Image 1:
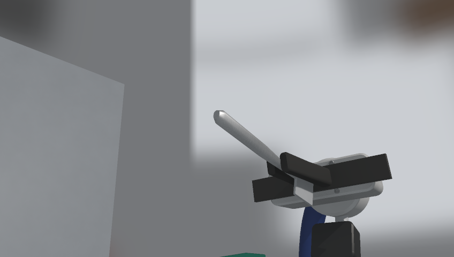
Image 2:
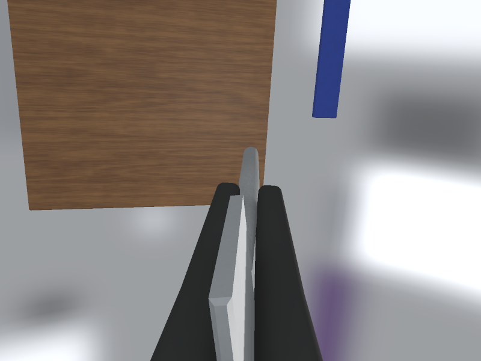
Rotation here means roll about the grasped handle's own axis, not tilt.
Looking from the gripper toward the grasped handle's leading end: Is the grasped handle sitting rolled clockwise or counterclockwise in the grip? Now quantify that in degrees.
9° counterclockwise
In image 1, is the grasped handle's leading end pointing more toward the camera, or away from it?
toward
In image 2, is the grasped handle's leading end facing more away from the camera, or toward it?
away
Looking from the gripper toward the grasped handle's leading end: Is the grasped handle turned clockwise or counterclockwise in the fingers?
counterclockwise
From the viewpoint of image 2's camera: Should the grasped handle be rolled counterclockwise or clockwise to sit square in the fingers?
clockwise
